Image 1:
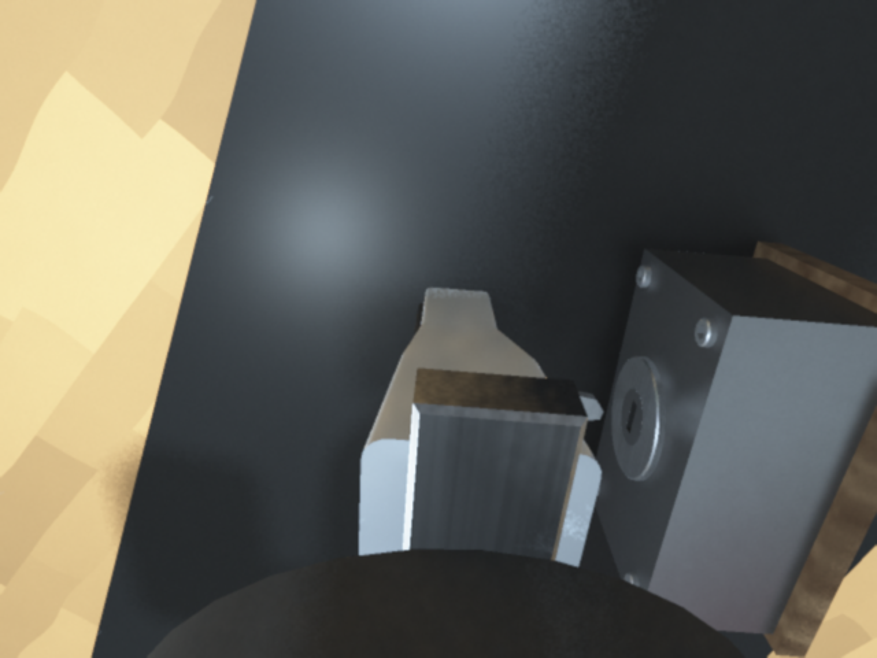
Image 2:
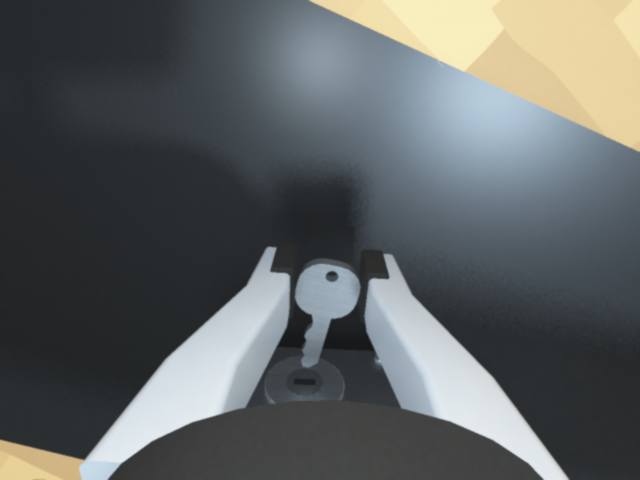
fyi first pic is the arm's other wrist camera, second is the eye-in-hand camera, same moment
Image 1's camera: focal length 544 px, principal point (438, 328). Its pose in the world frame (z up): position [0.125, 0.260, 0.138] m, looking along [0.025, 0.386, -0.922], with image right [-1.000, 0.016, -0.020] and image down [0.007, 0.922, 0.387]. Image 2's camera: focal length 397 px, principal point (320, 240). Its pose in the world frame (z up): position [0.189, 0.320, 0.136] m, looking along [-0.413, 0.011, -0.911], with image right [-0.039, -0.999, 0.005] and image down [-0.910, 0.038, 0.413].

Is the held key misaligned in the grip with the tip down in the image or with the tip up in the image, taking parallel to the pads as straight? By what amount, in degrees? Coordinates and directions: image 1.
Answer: down, 10°

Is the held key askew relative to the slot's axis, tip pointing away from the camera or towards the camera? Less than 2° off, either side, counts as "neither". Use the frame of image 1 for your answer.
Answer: away

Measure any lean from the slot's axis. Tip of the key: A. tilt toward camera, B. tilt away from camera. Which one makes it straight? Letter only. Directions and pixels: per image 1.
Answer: A

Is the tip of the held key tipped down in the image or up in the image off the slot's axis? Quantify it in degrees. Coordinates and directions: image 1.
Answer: down, 7°

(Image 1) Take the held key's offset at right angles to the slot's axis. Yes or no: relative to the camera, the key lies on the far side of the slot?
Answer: Yes
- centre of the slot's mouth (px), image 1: (631, 416)
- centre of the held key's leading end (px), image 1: (600, 412)
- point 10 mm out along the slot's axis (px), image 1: (589, 413)
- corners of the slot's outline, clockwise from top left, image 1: (633, 399), (637, 405), (629, 434), (626, 427)
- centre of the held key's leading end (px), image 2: (305, 364)
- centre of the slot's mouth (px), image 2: (304, 381)
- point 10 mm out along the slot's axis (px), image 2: (305, 360)
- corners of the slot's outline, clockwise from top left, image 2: (294, 378), (315, 379), (315, 385), (293, 384)
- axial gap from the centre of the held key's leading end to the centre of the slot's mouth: 7 mm
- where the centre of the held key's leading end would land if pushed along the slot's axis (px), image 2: (304, 380)
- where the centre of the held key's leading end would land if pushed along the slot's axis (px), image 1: (630, 414)

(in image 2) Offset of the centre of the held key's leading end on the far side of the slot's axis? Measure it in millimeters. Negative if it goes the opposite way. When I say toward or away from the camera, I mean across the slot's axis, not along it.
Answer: 1
